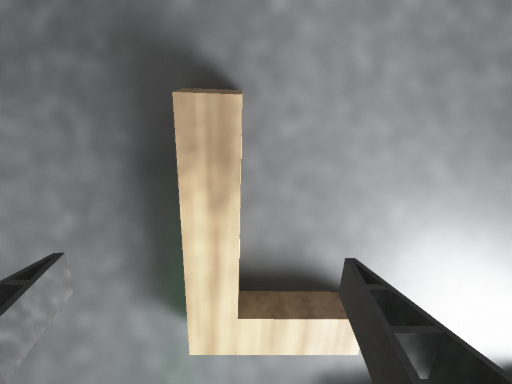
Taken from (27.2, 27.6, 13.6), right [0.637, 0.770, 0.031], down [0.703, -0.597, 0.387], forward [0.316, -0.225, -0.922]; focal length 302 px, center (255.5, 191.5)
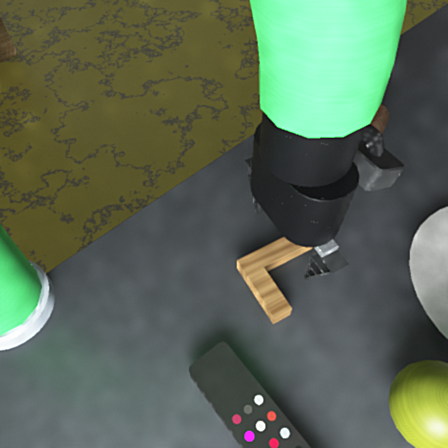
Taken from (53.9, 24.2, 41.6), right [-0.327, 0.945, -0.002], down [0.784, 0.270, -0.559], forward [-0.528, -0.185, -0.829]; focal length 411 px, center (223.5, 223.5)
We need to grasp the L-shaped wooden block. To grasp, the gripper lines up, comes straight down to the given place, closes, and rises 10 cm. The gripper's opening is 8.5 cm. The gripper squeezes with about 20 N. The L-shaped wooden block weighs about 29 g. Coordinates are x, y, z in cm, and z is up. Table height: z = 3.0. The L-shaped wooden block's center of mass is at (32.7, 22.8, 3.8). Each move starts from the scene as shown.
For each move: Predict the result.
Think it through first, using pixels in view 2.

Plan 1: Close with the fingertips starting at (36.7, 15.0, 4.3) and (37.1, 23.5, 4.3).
Open fingertips: (195, 272) and (275, 301)
Their height above the table: 1.3 cm
Way in: a finger hits the L-shaped wooden block at (276, 308).
Answer: A finger hits the L-shaped wooden block on the way in.

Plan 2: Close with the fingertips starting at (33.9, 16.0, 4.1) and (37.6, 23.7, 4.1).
Open fingertips: (213, 253) and (275, 307)
Their height above the table: 1.1 cm
Way in: a finger hits the L-shaped wooden block at (273, 312).
Answer: A finger hits the L-shaped wooden block on the way in.

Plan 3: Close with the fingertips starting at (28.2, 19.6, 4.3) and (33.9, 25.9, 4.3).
Open fingertips: (261, 219) and (306, 280)
Their height above the table: 1.3 cm
Way in: clear.
The fingers overlap it by 0.3 cm from their tips.
Width at the pads: 1.9 cm
Once gripped, the pads press on it head-on.
Weight: about 29 g
Center of mass: (278, 264), 1.7 cm horizontally from the middle of where it's gripped
The pads can hold that.
Answer: It's held firmly, and lifts cleanly.

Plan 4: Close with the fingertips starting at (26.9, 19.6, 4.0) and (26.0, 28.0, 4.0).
Open fingertips: (264, 211) and (341, 225)
Their height above the table: 1.0 cm
Way in: clear.
The fingers overlap it by 0.6 cm from their tips.
They meet a corner or a slope.
That's too steep for friction to hold.
Answer: It slips out as the fingers close.

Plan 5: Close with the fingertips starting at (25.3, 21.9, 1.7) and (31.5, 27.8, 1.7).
Open fingertips: (285, 218) and (324, 277)
Their height above the table: -1.3 cm
Way in: a finger hits the table at (332, 269).
Answer: A finger hits the table on the way in.

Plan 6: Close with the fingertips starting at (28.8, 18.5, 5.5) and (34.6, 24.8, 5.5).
Open fingertips: (251, 214) and (296, 277)
Their height above the table: 2.5 cm
Way in: clear.
Between the pads: nothing. They close 0.9 cm short of it.
Answer: The fingers miss it, and close on air.
